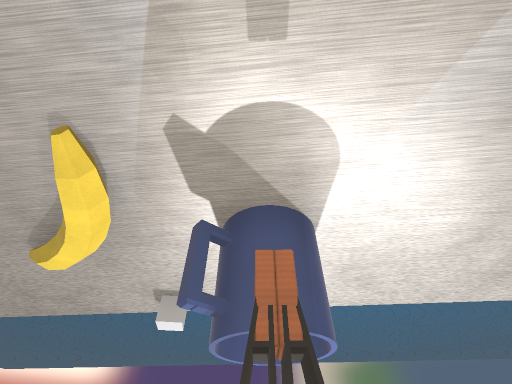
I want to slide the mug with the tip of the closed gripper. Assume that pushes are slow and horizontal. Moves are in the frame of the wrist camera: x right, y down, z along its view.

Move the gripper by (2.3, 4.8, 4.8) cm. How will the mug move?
It slides, and turns clockwise by about 25° (seen from above).

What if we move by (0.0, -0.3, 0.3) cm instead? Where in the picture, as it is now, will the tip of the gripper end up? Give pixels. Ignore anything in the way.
(272, 253)

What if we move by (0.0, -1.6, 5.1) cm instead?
(267, 214)

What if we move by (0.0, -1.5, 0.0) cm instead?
(272, 227)

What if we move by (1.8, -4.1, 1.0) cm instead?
(309, 169)
